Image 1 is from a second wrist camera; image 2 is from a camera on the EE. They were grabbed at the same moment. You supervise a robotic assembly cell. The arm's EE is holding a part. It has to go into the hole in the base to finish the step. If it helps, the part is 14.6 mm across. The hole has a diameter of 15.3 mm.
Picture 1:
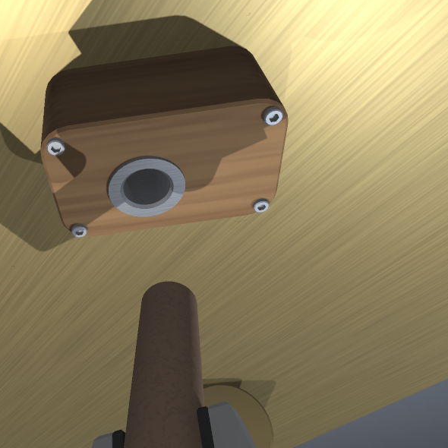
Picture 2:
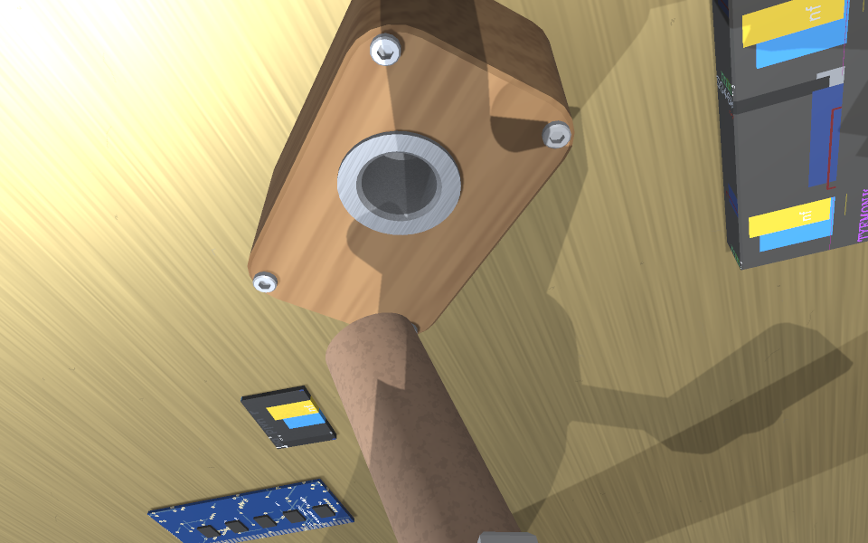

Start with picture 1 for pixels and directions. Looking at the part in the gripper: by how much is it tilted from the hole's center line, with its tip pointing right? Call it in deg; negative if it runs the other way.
+7

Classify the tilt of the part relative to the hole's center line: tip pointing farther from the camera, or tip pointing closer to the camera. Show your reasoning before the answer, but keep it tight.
If it were straight, the part would be seen about 57° from end-on
It's seen about 35° from end-on
Its back end leans 57 - 35 = 22° closer to the camera, so its tip points farther from the camera
So: farther

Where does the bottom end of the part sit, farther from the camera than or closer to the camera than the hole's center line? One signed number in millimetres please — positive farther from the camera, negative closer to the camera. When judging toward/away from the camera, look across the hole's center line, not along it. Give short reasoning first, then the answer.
Picture 1: tip at (169, 305), hole at (147, 189)
Picture 2: tip at (370, 345), hole at (399, 187)
Let g be the gap along the axis, d the offset away from picture 1's camera, and s the offset to the right in picture 1
s ≈ 0.7 mm
In picture 1 it looks 30.8 mm out along the axis: 0.67 g + 0.74 d = 30.8
In picture 2 it looks 24.6 mm out along the axis: 0.59 g - 0.3 d + 0.75 s = 24.6
Solving: g = 42.4 mm, d = 3.2 mm
So: +3.2
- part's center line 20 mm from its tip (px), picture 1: (167, 357)
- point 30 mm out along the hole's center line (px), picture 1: (159, 261)
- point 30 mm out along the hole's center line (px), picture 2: (393, 293)
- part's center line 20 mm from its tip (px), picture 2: (420, 452)
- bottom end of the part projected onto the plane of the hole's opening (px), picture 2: (383, 184)
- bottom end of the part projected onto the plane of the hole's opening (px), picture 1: (150, 196)

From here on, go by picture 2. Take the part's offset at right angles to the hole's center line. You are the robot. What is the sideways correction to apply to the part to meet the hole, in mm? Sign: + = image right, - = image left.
+3.2 mm
